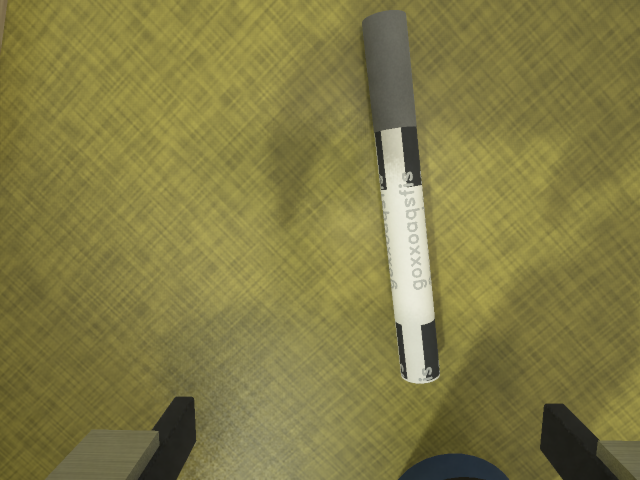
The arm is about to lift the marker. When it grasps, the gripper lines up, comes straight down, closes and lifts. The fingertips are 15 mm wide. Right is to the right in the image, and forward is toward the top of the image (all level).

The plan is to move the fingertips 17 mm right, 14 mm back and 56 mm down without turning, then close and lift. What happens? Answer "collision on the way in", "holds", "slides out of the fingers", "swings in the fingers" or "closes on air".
holds

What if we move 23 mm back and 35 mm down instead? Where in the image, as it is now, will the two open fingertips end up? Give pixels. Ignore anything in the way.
[229, 419] and [489, 424]

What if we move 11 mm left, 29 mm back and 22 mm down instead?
[190, 455] and [469, 461]

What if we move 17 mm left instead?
[139, 416] and [478, 423]
